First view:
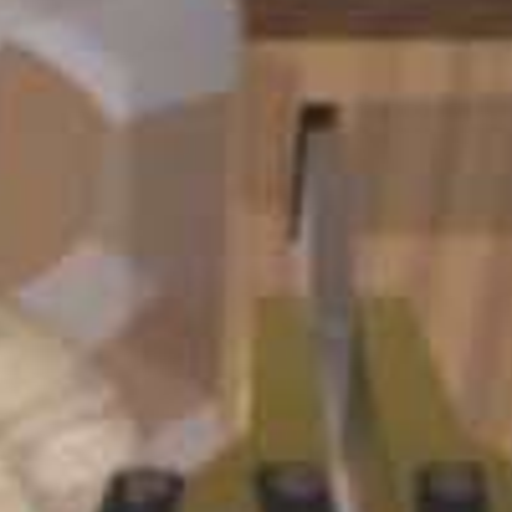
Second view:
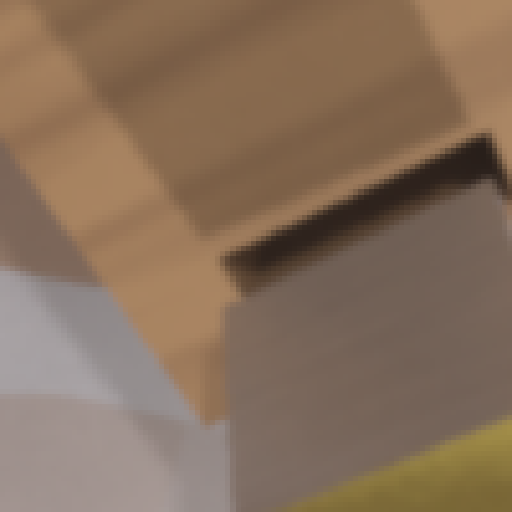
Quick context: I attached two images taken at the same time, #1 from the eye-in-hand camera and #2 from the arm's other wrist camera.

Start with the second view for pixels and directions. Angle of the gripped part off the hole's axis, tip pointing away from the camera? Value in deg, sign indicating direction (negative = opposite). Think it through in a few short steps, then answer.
If it were straight, the gripped part would be seen about 29° from end-on
It's seen about 34° from end-on
Its back end leans 34 - 29 = 5° further from the camera, so its tip points nearer to the camera
Answer: -5
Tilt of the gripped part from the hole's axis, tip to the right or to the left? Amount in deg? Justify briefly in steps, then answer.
Tip at [366, 268]
20 mm back along its center line: [396, 426]
If it were straight, that would be at [375, 411]
The difference has a component of 20.1 px to the right
At about 14.16 px/mm, that's 20.1 / 14.16 = 1.4 mm
Its back end leans asin(1.4 / 20) = 4° that way, so its tip points to the left
Answer: 4° left
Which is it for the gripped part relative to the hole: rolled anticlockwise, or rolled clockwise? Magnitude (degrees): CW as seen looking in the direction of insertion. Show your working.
Across its tip, its midline runs from [238, 329] to [503, 203]
Matched to the hole, that would run from [238, 329] to [503, 203]
So it's rolled about 0°
Answer: 0°
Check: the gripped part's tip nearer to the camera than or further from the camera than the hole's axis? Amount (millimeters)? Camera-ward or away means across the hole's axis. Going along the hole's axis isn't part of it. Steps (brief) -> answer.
The second view: tip at [366, 268], hole at [364, 229]
The first view: tip at [320, 197], hole at [315, 174]
Let g be the gap along the axis, d the offset away from the second view's camera, and s the offset to the right in the second view
s ≈ -0.1 mm
In the second view it looks 3.1 mm out along the axis: 0.47 g + 0.88 d = 3.1
In the first view it looks 3.5 mm out along the axis: 0.55 g - 0.51 d + 0.67 s = 3.5
Solving: g = 6.5 mm, d = 0.0 mm
Answer: 0.0 mm
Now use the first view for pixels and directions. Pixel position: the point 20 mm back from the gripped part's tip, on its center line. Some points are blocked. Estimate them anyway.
[322, 280]
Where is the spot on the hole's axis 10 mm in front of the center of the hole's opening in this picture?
[323, 210]
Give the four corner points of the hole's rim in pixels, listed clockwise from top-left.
[300, 102], [344, 102], [329, 241], [288, 241]
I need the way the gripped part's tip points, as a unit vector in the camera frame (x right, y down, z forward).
[0.11, -0.61, 0.79]
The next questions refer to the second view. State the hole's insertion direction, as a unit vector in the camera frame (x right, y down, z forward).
[0.00, -0.67, 0.74]
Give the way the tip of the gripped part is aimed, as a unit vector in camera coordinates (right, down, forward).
[-0.08, -0.72, 0.69]
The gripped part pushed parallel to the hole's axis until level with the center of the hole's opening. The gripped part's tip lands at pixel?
[364, 229]
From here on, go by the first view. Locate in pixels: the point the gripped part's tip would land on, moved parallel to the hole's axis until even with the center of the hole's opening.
[315, 174]
